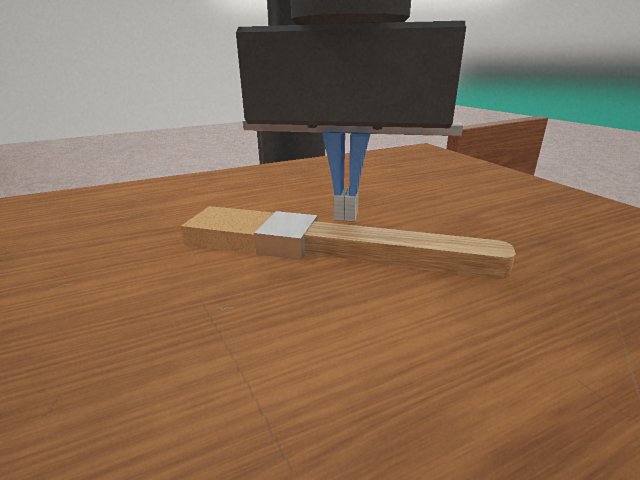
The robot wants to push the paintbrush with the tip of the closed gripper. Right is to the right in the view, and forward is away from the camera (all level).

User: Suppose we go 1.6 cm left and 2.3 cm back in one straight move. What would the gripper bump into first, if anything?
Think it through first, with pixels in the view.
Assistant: Path of the gripper's tip: [346, 216] to [320, 232]
Height above the table: 0.7 cm to 0.7 cm
After 1.5 cm, a finger hits the paintbrush at [321, 222].
Answer: The paintbrush
